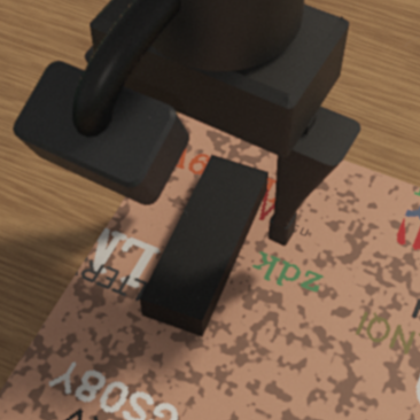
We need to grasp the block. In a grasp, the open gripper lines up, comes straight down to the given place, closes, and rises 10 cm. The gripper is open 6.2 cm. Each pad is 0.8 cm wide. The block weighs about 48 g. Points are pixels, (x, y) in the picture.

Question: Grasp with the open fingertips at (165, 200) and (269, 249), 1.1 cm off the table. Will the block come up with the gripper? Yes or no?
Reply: Yes
